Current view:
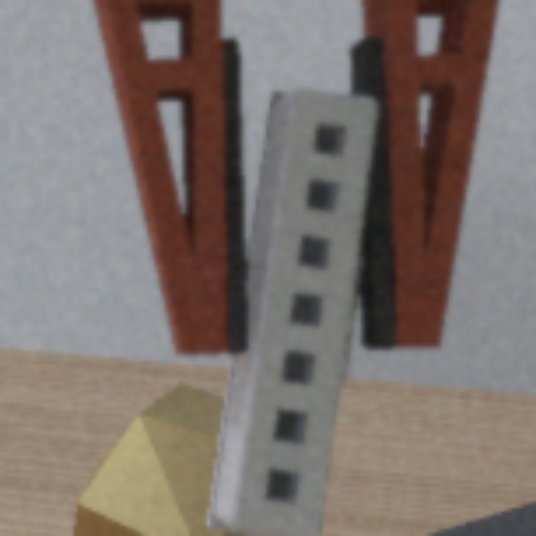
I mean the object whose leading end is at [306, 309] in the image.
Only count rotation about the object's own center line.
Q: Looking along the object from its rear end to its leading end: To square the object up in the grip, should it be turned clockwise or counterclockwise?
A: clockwise

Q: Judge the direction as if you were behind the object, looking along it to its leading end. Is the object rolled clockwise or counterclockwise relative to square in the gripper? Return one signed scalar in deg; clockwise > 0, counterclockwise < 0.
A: -10.3

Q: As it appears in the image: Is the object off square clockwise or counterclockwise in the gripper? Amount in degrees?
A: 10.3° clockwise
